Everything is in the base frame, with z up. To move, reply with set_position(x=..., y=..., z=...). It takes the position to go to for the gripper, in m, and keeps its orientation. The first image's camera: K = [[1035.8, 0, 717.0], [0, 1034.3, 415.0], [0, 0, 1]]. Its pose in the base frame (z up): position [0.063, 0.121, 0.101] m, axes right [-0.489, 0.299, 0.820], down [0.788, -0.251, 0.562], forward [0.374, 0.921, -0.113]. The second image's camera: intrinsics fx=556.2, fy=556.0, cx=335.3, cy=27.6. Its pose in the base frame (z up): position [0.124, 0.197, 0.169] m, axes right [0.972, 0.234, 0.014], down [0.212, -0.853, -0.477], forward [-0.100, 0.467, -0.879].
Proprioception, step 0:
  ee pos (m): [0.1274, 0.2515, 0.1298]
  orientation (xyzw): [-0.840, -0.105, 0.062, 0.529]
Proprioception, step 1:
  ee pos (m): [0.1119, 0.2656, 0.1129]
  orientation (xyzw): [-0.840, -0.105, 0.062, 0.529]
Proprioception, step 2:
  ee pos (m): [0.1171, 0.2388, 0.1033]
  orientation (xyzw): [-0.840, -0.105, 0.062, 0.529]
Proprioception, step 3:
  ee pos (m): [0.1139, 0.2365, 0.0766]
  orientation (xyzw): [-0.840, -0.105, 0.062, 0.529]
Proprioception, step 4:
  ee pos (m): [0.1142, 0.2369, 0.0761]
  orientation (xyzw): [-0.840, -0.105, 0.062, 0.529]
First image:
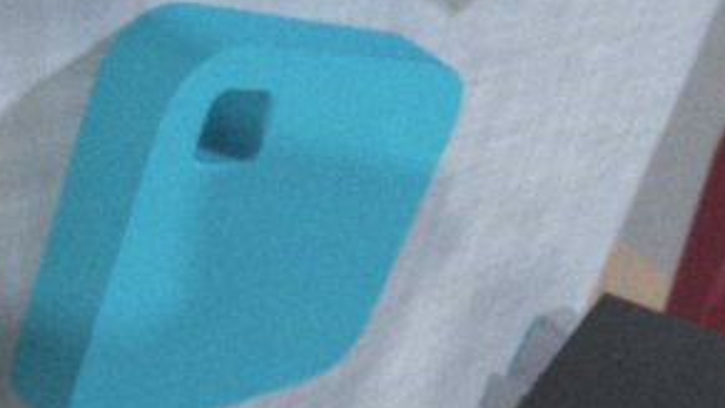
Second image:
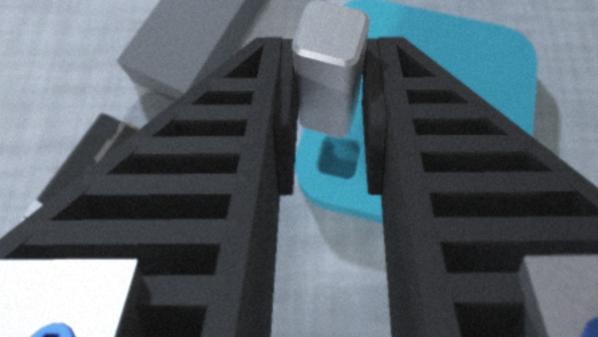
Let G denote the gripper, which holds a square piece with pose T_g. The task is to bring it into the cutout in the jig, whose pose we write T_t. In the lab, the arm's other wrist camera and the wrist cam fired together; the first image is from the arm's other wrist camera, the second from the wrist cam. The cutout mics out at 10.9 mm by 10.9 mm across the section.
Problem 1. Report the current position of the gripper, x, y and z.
[0.1142, 0.2369, 0.0761]

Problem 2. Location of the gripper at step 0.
[0.1274, 0.2515, 0.1298]

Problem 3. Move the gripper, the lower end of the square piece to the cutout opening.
set_position(x=0.1160, y=0.2424, z=0.0239)
